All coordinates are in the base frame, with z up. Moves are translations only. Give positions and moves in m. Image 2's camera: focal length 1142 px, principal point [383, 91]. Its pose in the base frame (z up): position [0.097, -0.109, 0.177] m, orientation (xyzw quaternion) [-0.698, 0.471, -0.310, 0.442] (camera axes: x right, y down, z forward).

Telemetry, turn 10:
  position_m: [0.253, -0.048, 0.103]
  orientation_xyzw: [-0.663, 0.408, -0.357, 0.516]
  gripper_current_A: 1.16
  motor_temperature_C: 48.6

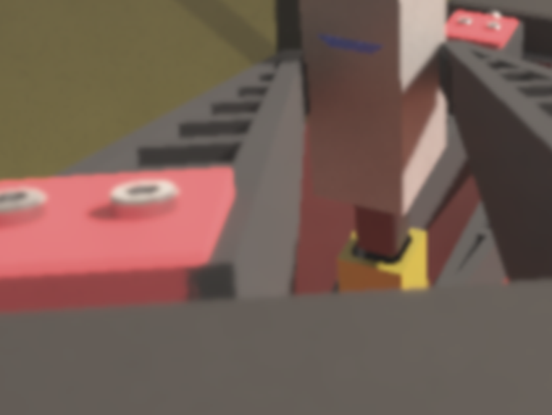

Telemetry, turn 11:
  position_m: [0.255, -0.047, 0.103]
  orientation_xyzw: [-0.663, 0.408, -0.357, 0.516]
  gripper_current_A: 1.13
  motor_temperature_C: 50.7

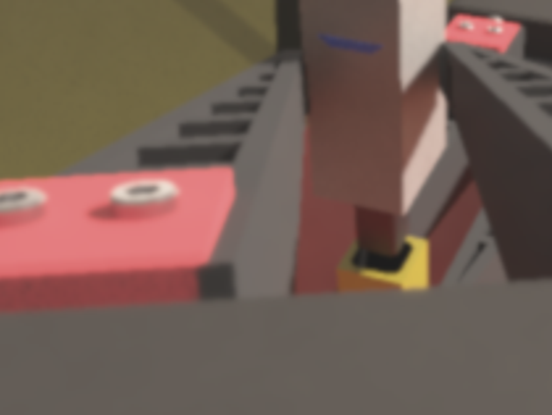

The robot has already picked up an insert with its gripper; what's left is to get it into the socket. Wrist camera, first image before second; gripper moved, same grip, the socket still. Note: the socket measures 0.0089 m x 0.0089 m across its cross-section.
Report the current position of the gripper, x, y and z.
[0.255, -0.047, 0.103]
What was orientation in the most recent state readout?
[-0.663, 0.408, -0.357, 0.516]
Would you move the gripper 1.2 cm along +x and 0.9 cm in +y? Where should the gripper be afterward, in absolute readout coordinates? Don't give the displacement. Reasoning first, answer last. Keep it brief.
Now at [0.255, -0.047, 0.103]
Move by [0.012, 0.009, 0.000]
x: 0.255 + 0.012 = 0.267
y: -0.047 + 0.009 = -0.038
z: 0.103 + 0.000 = 0.103
Final answer: [0.267, -0.038, 0.103]
